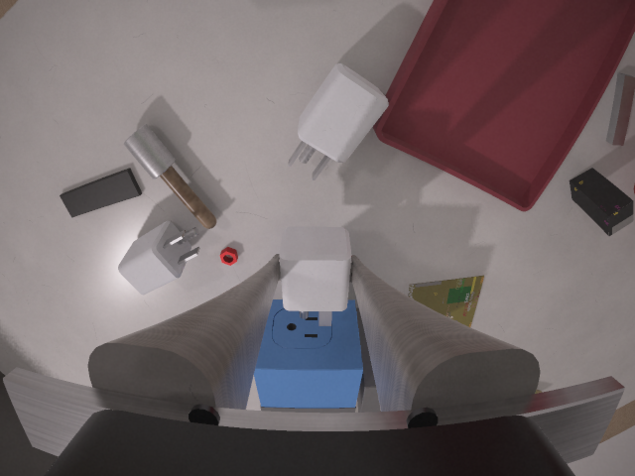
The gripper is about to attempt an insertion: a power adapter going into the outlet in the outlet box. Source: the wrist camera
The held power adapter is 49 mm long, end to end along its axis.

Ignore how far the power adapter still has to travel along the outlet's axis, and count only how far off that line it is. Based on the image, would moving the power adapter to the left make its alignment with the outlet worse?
No

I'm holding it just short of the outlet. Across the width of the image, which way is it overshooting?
To the right.

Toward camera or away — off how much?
4.6 mm toward the camera.

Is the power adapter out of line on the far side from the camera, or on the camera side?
On the camera side, 4.6 mm.

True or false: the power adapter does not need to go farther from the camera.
False
